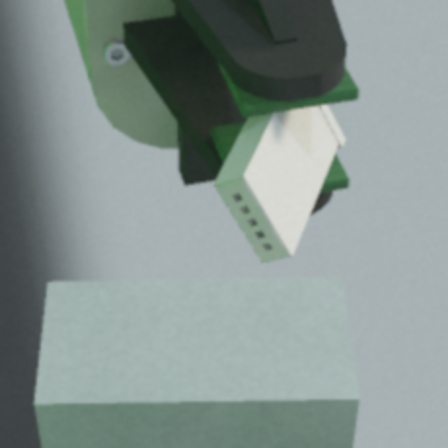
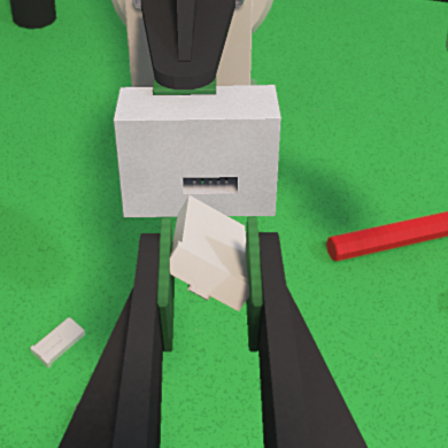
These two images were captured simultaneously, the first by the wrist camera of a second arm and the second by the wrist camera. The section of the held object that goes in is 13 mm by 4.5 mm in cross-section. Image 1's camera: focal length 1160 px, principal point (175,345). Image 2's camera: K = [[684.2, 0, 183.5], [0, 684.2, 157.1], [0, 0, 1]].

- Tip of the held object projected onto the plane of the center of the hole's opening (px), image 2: (210,144)
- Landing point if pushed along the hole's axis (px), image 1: (264,388)
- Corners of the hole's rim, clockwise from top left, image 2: (182,177), (238,176), (237,193), (183,194)

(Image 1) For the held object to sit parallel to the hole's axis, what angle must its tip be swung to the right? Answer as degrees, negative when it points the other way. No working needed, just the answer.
+18.8

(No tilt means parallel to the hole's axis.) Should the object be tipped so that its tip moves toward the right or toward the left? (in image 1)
Its tip should move toward the right.
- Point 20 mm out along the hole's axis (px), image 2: (211,239)
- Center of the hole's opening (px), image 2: (210,185)
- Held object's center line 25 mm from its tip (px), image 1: (302,114)

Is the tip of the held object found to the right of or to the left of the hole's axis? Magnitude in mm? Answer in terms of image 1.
Right, 12 mm

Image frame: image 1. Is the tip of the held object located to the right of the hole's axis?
Yes

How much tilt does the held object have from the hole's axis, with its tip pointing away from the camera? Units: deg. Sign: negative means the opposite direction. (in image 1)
-1.6

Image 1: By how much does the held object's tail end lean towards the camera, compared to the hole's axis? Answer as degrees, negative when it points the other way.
-1.6
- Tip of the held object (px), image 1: (252,222)

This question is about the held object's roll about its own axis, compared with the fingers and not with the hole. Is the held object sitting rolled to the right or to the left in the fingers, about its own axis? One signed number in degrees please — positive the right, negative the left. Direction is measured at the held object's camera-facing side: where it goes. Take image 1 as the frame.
-31.0
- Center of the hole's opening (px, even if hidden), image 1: (153,390)
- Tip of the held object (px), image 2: (211,219)

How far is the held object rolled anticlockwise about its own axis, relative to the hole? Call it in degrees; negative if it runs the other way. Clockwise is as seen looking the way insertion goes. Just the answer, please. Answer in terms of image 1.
-30.7
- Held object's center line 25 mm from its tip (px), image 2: (209,271)
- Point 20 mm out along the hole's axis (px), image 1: (155,266)
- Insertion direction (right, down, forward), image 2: [0.02, -0.56, 0.83]

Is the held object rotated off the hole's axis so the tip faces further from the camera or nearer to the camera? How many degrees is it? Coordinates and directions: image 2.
Further, 18.8°

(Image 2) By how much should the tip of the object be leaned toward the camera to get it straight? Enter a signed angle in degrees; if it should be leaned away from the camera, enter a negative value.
18.8°
